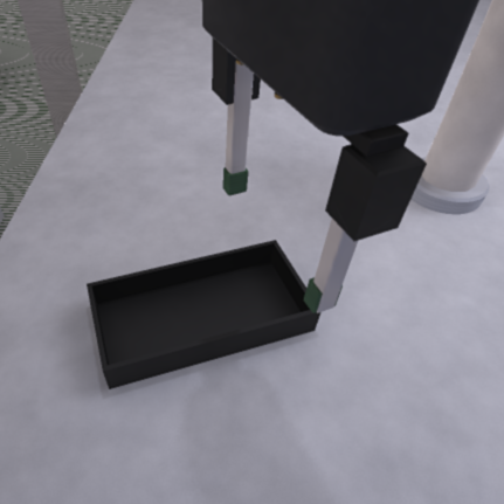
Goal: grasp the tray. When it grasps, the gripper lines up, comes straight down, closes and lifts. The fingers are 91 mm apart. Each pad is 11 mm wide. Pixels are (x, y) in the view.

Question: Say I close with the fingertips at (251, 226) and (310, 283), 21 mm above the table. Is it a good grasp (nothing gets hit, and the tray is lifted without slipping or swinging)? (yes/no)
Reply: no
